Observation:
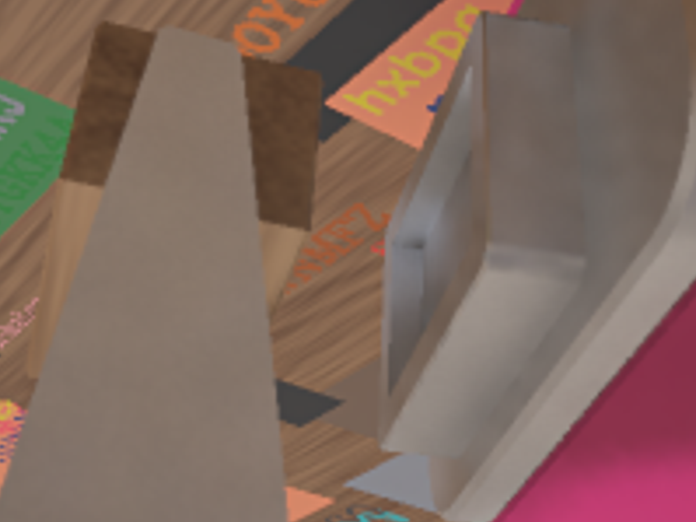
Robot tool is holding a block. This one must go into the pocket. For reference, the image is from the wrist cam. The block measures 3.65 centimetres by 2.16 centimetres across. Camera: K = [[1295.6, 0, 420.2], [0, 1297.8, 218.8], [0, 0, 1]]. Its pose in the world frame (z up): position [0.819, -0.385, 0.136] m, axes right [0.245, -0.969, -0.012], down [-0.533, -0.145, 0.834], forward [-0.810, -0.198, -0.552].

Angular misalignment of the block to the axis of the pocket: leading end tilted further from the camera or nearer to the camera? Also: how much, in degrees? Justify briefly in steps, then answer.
If it were straight, the block would be seen about 85° from end-on
It's seen about 82° from end-on
Its rear end leans 85 - 82 = 3° nearer to the camera, so its leading end points further from the camera
Answer: further, 3 deg
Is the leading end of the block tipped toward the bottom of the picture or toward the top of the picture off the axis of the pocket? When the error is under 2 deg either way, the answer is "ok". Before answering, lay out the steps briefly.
Leading end at (277, 251)
20 mm back along its center line: (98, 214)
If it were straight, that would be at (96, 225)
The difference has a component of 11.4 px toward the top of the picture
At about 9.16 px/mm, that's 11.4 / 9.16 = 1.2 mm
Its rear end leans asin(1.2 / 20) = 3° that way, so its leading end points toward the bottom of the picture
Answer: down
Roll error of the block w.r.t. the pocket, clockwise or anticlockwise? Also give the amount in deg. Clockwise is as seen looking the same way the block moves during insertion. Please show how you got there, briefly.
Across its leading end, its midline runs from (269, 326) to (284, 182)
Matched to the pocket, that would run from (267, 330) to (286, 177)
So it's rolled about 5° anticlockwise
Answer: anticlockwise, 5 deg
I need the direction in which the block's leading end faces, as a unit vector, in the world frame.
[-0.07, -1.00, 0.03]
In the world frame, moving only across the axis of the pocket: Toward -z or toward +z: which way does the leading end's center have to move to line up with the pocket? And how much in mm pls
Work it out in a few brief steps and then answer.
Move toward the bottom of the picture ≈ -3.3 mm, along [-0.54, 0.00, 0.84]
Move further from the camera ≈ 2.0 mm, along [-0.84, 0.00, -0.54]
z: -3.3 × 0.84 + 2.0 × -0.54 = -3.9 mm
Answer: -z, 3.9 mm
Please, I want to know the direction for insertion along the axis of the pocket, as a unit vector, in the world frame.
[0.00, -1.00, 0.00]
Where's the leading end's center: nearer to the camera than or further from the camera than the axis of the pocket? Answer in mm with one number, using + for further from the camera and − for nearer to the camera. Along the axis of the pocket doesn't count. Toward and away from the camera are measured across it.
-2.0
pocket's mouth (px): (426, 243)
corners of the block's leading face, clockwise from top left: (323, 81), (310, 230), (235, 406), (251, 266)
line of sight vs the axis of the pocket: 78 deg
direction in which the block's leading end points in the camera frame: [0.95, 0.21, 0.24]
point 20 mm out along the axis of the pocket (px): (256, 218)
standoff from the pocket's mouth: 17.3 mm
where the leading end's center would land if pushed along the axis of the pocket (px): (425, 272)
